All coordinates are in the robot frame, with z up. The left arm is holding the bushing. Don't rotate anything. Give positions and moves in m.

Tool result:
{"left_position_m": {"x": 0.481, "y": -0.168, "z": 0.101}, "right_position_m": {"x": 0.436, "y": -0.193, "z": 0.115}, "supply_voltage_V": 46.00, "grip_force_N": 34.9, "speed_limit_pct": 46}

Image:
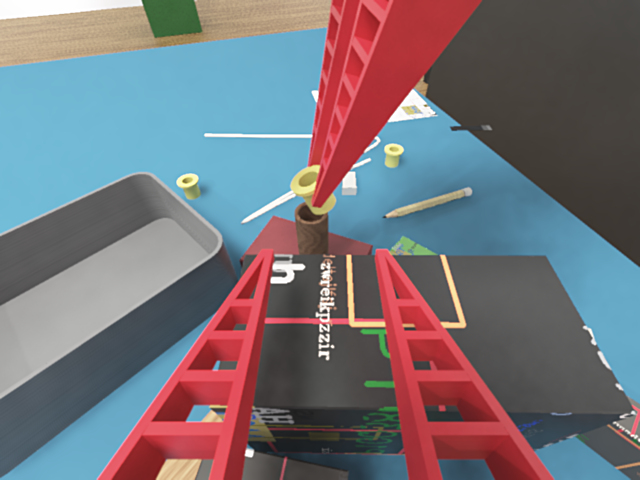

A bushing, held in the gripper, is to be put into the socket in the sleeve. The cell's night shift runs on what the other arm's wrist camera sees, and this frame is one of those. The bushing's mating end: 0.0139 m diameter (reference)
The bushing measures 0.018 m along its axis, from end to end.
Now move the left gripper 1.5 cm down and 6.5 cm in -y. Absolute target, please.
{"x": 0.481, "y": -0.233, "z": 0.086}
